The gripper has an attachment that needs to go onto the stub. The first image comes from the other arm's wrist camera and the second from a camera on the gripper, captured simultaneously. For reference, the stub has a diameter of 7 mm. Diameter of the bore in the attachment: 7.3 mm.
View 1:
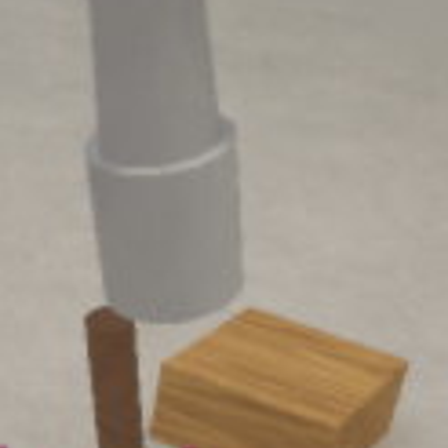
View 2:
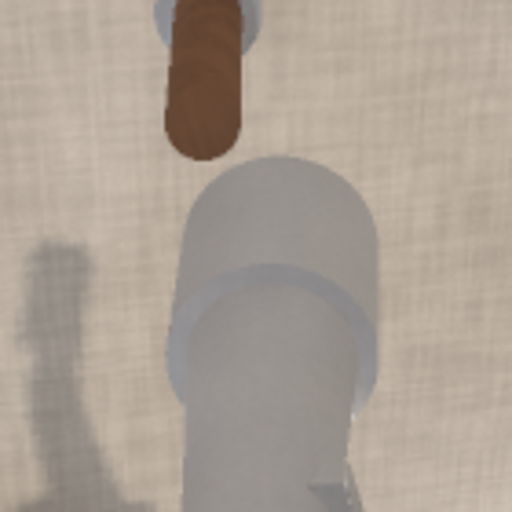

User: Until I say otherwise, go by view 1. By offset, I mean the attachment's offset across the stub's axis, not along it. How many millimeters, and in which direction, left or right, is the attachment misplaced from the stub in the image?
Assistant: 8.8 mm, right

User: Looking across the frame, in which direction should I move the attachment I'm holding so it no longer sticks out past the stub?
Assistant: To the left.

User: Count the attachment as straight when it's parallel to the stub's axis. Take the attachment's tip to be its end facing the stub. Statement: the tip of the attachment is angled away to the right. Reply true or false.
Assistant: true

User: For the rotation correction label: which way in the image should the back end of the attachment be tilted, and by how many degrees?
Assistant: Right, 3°

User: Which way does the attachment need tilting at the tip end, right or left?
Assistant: Left

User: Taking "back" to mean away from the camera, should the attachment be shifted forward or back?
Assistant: back
